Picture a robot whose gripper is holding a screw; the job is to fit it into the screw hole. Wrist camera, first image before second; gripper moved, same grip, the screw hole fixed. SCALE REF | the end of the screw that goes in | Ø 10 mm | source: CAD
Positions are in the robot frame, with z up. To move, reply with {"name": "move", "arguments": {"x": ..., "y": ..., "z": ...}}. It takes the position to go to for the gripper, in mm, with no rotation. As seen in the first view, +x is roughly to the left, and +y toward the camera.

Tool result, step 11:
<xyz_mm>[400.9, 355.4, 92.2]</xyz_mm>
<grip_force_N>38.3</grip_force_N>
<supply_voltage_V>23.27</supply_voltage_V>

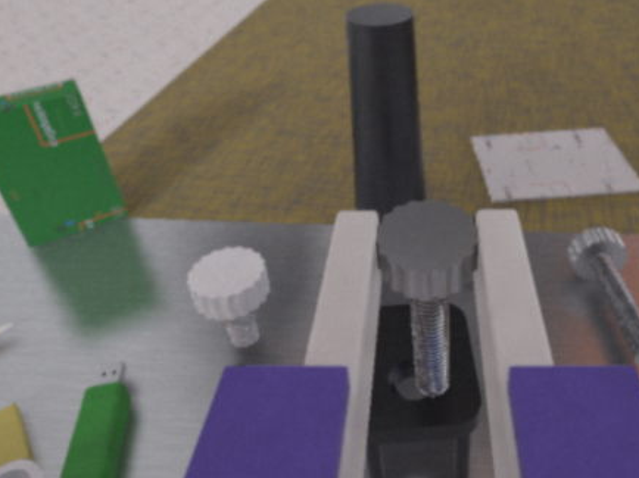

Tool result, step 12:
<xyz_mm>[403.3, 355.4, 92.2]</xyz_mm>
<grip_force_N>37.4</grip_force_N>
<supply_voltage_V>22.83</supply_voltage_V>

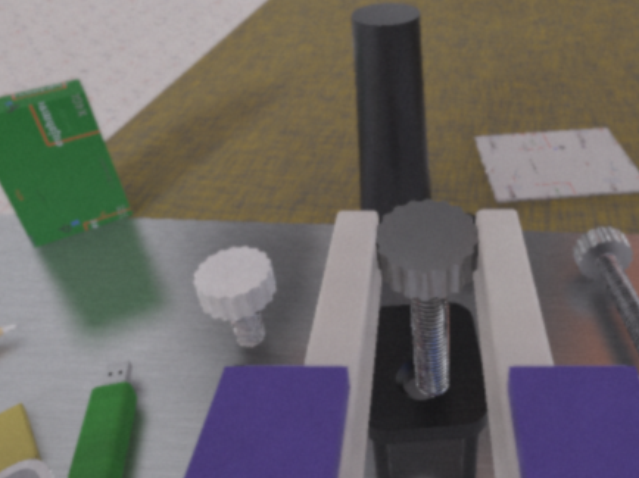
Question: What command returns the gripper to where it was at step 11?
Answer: {"name": "move", "arguments": {"x": 400.9, "y": 355.4, "z": 92.2}}
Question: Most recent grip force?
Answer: 37.4 N
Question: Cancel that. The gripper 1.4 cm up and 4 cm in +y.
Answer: {"name": "move", "arguments": {"x": 403.3, "y": 395.4, "z": 106.2}}
